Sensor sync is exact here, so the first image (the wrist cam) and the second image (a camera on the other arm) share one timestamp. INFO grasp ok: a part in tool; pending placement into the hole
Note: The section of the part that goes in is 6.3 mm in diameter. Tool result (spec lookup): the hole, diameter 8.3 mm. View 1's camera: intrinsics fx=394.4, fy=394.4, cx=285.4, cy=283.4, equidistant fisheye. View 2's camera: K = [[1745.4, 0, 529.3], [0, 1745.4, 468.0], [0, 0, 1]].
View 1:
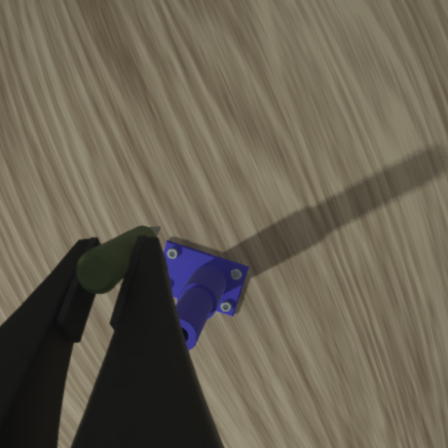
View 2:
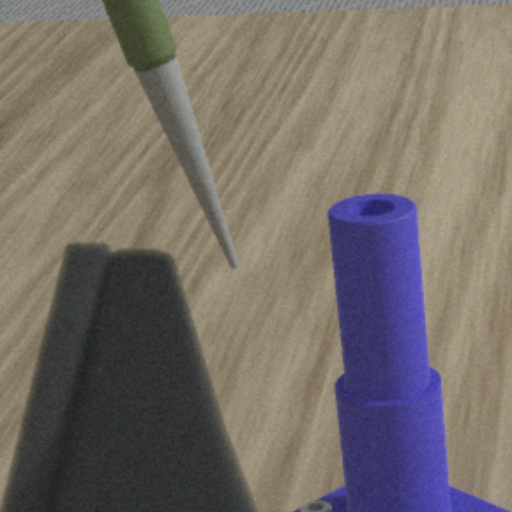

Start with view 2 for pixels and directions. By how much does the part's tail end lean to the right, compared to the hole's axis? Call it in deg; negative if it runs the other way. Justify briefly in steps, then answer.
Tip at (235, 267)
30 mm back along its center line: (162, 80)
If it were straight, that would be at (209, 71)
The difference has a component of 48.0 px to the left
At about 7.06 px/mm, that's 48.0 / 7.06 = 6.8 mm
Its tail end leans asin(6.8 / 30) = 13° that way, so its tip points to the right
Answer: -13

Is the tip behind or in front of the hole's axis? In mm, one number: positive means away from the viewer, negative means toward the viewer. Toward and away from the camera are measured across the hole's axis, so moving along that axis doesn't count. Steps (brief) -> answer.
View 2: tip at (235, 267), hole at (371, 207)
View 1: tip at (158, 227), hole at (178, 335)
Let g be the gap along the axis, d the offset away from view 2's camera, and s the offset to the right in view 2
s ≈ -23.0 mm
In view 2 it looks -7.2 mm out along the axis: 0.94 g + 0.33 d + 0.01 s = -7.2
In view 1 it looks -24.6 mm across the axis (right is positive): 0.9 d - 0.43 s = -24.6
Solving: g = 6.0 mm, d = -38.3 mm
Answer: -38.3

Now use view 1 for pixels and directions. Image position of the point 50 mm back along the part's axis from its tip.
(130, 248)

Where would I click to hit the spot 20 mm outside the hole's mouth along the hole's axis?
(164, 361)

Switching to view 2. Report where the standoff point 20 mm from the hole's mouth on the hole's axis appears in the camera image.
(361, 95)

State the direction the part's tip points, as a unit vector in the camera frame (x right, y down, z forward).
[0.27, 0.84, 0.48]

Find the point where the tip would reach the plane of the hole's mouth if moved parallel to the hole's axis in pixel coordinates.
(240, 305)

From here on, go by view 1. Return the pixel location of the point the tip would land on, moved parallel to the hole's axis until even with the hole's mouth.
(164, 224)
